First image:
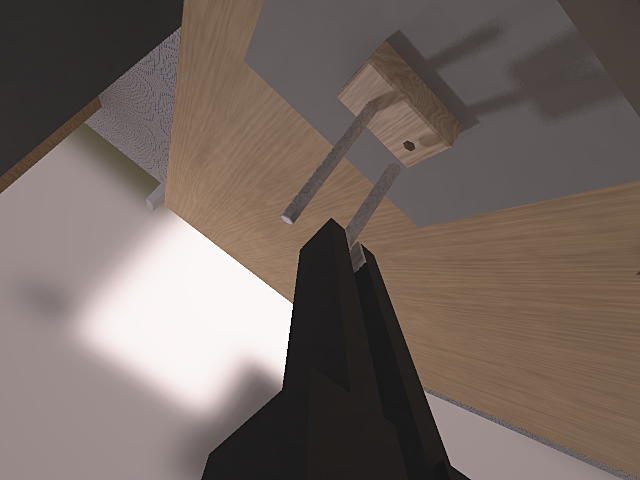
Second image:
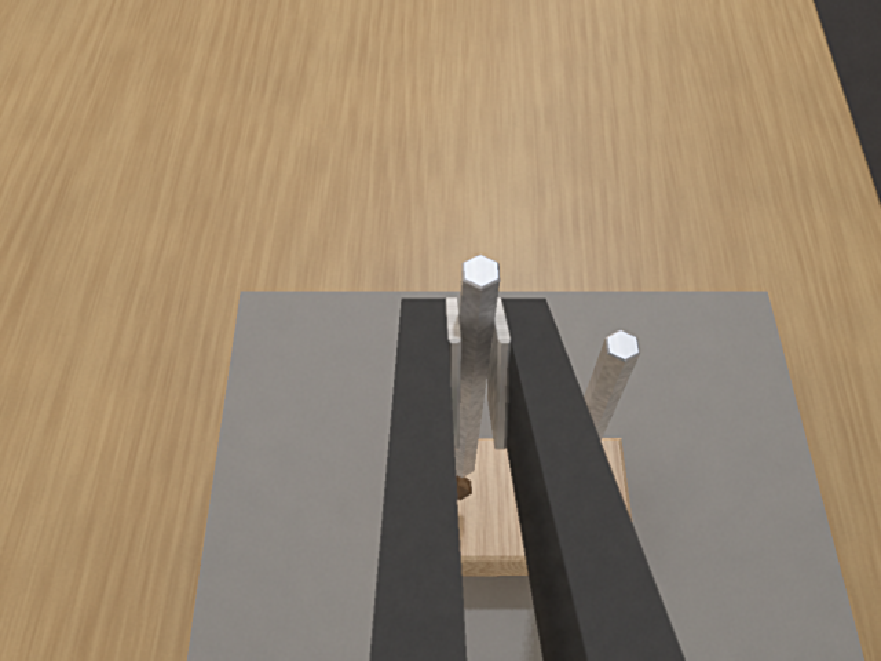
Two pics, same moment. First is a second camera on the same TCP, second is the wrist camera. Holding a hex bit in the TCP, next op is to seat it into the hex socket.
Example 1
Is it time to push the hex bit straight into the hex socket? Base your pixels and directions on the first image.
Yes. It's lined up and straight, so slide it straight in.
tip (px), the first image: (395, 166)
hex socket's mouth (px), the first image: (409, 146)
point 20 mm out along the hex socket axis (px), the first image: (390, 174)
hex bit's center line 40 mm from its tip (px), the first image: (353, 230)
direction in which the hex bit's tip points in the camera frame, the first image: [0.54, -0.77, 0.33]
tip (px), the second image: (461, 465)
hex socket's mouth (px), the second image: (459, 487)
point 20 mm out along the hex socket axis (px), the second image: (462, 456)
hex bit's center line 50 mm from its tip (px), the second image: (471, 362)
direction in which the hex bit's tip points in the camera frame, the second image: [-0.01, 0.53, 0.85]
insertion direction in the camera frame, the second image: [0.00, 0.53, 0.85]
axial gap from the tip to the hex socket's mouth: 14.8 mm
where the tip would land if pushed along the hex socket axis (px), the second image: (459, 487)
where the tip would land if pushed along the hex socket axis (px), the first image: (409, 146)
